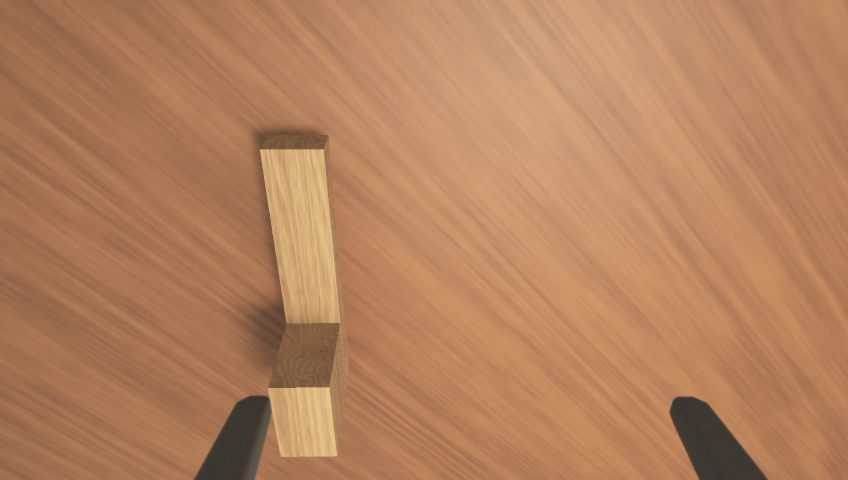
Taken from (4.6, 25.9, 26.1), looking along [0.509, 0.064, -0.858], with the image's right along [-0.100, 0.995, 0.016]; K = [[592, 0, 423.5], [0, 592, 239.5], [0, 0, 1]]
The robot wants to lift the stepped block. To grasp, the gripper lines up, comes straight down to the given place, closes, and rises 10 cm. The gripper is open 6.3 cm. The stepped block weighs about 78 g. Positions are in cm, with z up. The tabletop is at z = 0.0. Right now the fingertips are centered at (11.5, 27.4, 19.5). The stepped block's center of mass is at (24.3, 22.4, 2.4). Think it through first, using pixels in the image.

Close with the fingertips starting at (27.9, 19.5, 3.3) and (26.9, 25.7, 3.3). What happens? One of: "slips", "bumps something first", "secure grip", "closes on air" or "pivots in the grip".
Open fingertips: (251, 387) and (370, 380)
Their height above the table: 3.3 cm
Way in: clear.
The fingers overlap it by 3.1 cm from their tips.
Width at the pads: 2.7 cm
Once gripped, the pads press on it about 5° from head-on.
Weight: about 78 g
Center of mass: (311, 326), 3.1 cm horizontally from the middle of where it's gripped
The pads can hold that.
Answer: secure grip
